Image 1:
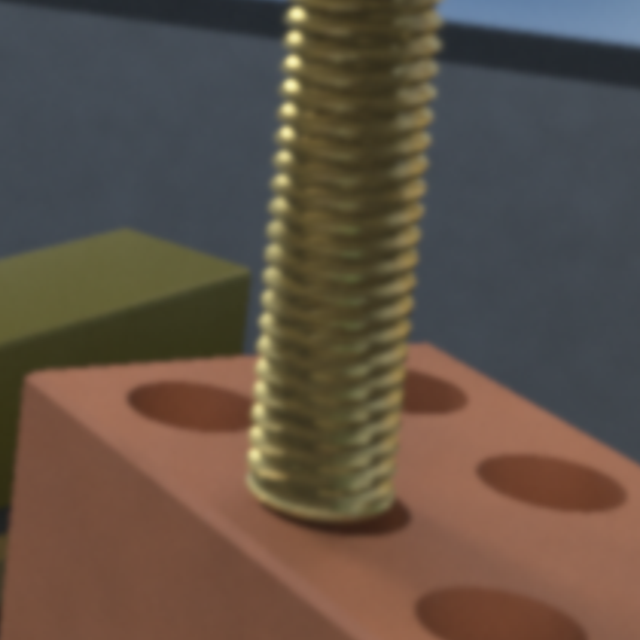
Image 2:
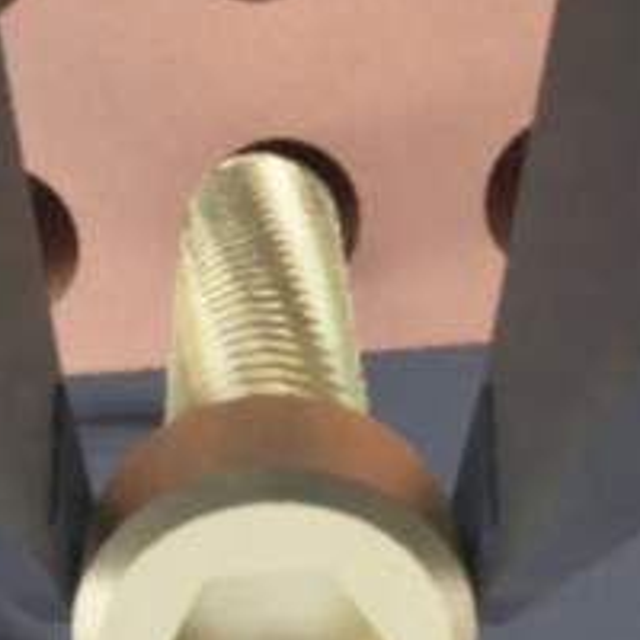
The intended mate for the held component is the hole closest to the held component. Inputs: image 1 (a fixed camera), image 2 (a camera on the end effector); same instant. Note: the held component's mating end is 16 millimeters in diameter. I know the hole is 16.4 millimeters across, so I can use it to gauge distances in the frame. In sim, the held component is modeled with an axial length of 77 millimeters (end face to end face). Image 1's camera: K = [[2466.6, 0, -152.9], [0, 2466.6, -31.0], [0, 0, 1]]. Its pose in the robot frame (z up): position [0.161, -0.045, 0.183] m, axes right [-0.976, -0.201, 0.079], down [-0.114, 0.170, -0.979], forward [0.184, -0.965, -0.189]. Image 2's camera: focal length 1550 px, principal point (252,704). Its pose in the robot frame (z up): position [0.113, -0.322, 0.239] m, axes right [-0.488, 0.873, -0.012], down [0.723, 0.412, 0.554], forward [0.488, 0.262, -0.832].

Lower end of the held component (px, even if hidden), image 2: (259,229)
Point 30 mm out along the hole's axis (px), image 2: (281,325)

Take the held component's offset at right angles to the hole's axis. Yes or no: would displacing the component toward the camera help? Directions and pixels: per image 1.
Yes
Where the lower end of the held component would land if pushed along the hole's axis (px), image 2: (260,228)
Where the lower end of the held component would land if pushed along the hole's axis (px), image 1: (318,497)

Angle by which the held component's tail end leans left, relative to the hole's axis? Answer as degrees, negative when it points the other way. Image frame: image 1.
1
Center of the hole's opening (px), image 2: (280,221)
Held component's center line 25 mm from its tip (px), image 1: (339,271)
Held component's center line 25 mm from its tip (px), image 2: (263,326)
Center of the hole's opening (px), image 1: (333,504)

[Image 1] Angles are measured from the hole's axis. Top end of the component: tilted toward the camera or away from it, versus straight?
Toward

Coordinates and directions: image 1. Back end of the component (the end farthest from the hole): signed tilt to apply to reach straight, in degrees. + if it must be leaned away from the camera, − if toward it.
2°
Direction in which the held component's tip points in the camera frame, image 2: [-0.01, -0.59, 0.81]
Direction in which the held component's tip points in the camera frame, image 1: [-0.05, 0.97, 0.22]

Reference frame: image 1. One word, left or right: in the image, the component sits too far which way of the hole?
left

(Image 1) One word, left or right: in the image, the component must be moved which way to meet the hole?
right
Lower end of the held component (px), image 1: (318,493)
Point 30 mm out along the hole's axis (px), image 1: (366,234)
